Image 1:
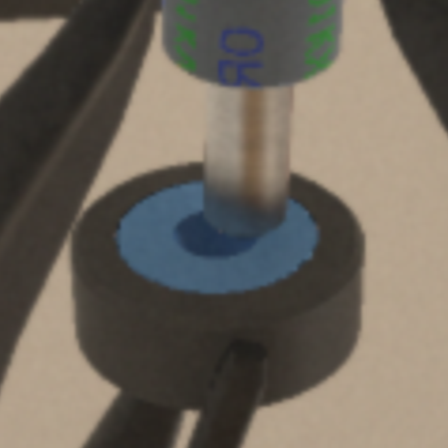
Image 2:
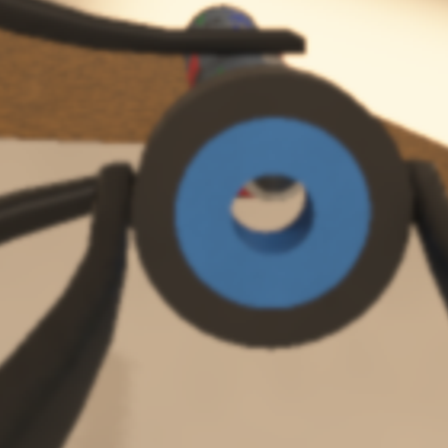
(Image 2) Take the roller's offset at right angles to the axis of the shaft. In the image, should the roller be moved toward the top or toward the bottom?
Top
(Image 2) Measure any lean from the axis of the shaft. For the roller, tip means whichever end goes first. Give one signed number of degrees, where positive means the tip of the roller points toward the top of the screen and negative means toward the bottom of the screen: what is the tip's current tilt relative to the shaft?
-2
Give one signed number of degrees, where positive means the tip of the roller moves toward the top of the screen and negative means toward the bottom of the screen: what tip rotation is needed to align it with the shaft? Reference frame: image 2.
2
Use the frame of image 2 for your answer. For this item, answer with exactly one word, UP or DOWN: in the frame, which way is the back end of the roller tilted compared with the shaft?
UP
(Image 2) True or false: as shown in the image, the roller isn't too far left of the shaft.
False
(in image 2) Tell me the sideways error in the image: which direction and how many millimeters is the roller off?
Left, 1 mm
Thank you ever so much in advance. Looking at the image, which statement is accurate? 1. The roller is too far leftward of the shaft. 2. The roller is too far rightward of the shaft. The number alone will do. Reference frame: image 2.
1
